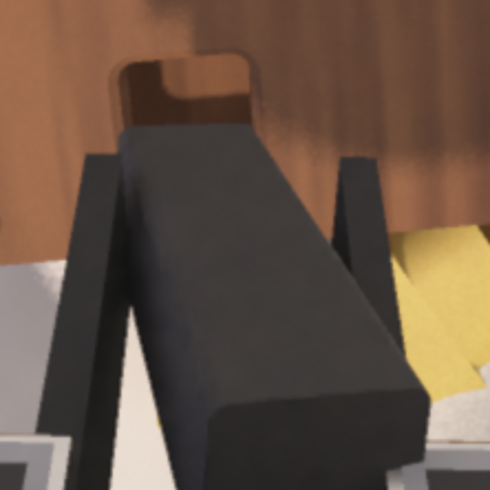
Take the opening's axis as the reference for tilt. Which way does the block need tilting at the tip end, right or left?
Right
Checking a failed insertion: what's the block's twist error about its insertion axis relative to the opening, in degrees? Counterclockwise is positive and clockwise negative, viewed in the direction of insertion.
-7.8°
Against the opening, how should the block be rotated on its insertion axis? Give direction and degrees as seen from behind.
Anticlockwise 7.8°
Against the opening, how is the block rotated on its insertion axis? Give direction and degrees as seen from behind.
Clockwise 7.8°
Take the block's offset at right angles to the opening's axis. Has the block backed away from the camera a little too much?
No
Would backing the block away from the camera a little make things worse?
No
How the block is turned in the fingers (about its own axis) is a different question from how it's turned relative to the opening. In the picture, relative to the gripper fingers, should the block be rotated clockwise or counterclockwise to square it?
It should be rotated counterclockwise.
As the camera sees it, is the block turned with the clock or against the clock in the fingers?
with
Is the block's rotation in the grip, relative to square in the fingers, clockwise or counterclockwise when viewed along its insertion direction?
Clockwise
